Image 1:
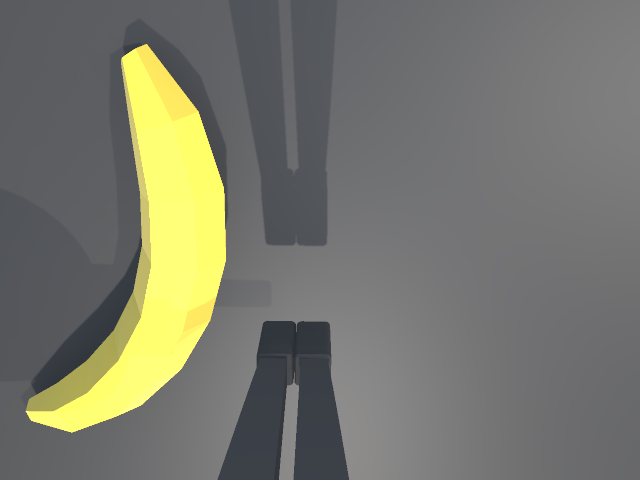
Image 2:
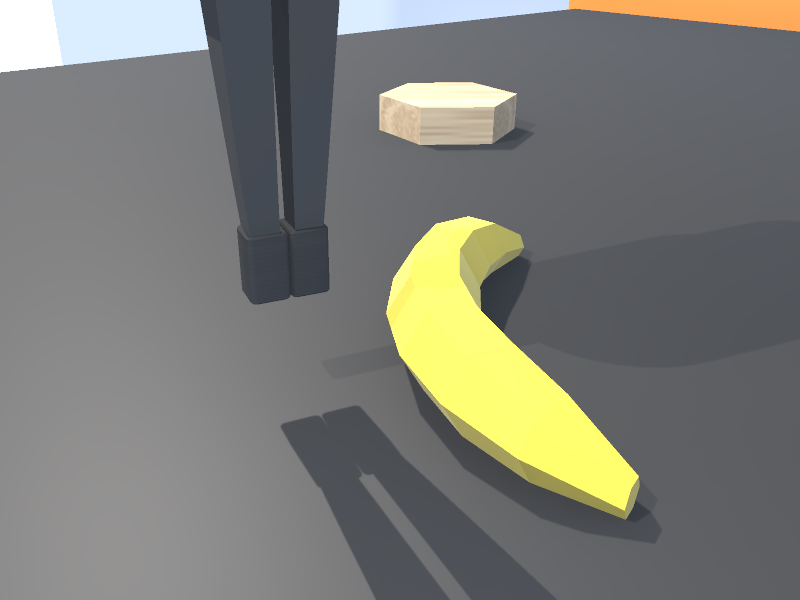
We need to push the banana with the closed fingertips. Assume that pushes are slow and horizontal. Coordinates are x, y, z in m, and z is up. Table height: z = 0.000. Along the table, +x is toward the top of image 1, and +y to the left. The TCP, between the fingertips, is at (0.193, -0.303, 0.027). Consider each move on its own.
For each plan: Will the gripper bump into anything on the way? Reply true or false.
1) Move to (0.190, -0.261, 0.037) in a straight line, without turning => false
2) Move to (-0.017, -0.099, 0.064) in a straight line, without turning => false
